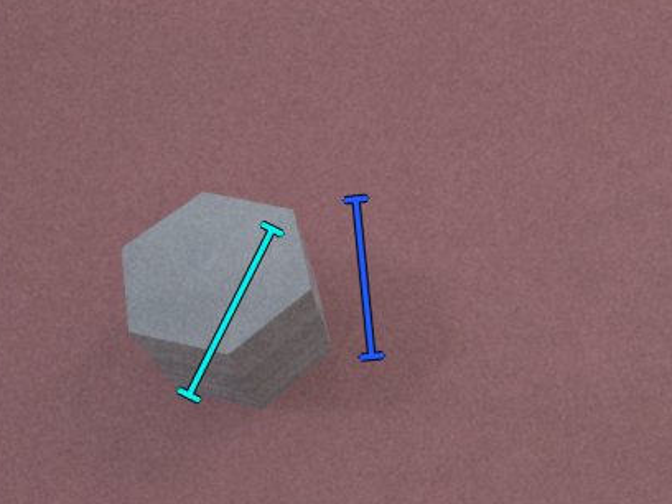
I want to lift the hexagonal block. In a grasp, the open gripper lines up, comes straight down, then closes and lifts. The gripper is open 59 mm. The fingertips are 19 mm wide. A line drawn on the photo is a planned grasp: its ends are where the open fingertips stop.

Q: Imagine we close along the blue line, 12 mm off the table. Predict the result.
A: The fingers miss it, and close on air.
